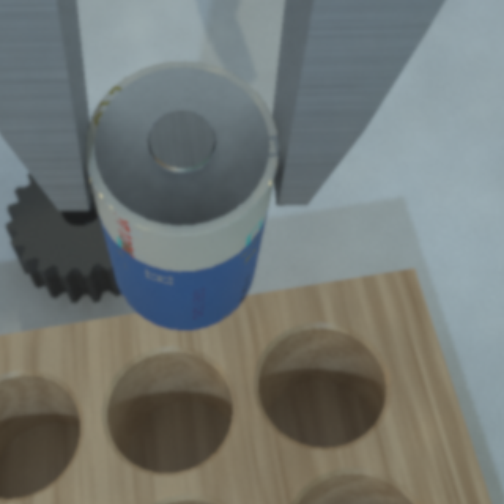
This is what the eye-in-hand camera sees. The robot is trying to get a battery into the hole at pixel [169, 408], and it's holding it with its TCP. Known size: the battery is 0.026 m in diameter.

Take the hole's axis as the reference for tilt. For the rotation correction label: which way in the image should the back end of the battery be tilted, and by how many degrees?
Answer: Left, 2°
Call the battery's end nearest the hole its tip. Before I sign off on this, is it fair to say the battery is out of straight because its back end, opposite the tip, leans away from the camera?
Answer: No
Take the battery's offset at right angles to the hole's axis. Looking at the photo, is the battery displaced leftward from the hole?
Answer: No
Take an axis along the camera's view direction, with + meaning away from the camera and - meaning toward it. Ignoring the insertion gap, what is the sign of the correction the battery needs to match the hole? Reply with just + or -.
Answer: -
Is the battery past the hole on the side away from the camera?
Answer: Yes
